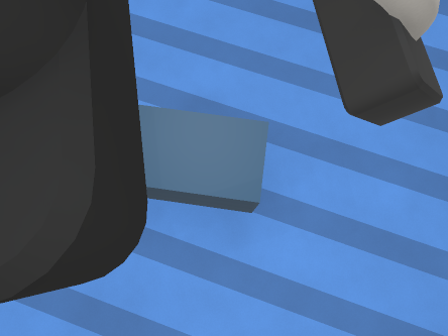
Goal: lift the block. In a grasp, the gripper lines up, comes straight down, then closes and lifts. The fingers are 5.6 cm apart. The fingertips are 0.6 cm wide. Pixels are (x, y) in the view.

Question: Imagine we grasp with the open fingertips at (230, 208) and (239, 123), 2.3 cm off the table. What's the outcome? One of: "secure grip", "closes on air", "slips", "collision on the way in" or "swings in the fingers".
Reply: secure grip
